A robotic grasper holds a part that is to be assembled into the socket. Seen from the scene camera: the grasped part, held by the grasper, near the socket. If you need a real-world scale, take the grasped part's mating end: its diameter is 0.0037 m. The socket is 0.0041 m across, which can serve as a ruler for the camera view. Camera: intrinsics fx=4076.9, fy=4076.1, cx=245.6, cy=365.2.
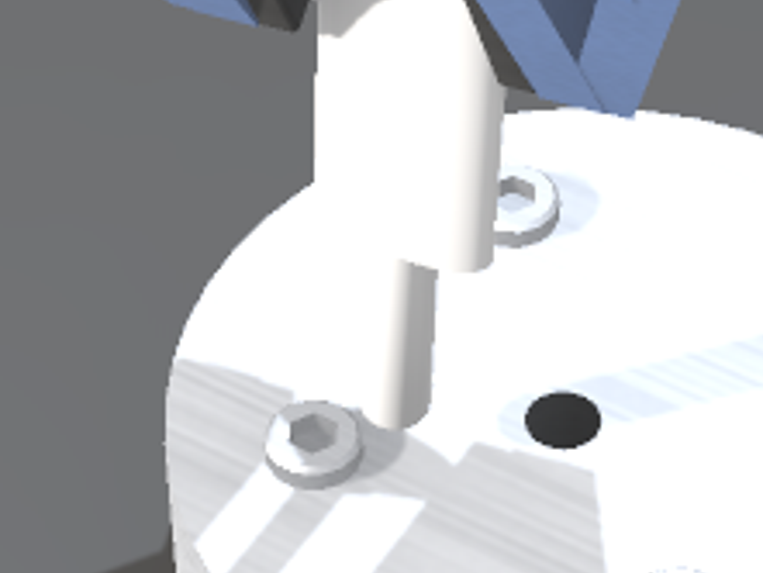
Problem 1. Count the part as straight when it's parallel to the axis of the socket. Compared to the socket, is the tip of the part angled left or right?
Left.
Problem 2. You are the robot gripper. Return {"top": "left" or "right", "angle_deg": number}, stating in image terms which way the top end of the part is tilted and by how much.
{"top": "right", "angle_deg": 3}
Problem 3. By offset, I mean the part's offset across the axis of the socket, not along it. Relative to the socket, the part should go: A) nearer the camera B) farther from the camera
B
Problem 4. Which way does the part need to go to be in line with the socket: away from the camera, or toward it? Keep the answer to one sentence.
It needs to go away from the camera.
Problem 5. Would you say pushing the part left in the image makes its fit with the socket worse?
Yes
